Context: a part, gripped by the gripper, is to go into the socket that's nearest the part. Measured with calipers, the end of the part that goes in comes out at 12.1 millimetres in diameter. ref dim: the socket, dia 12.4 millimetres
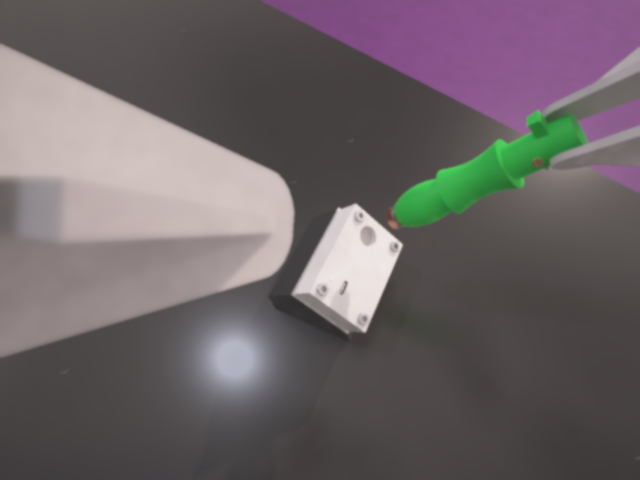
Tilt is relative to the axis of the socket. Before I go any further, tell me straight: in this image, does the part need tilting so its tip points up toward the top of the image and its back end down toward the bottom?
Yes
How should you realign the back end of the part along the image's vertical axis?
Tilt it down
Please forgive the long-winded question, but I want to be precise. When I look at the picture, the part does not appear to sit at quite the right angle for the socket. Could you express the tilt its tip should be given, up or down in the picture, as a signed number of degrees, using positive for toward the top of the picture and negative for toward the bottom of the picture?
+8°
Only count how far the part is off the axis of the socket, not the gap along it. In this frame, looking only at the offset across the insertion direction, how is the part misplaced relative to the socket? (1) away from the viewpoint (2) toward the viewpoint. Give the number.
2
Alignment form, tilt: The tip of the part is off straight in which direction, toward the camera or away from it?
The tip is off straight by 12° toward the camera.
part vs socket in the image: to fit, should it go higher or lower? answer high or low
low
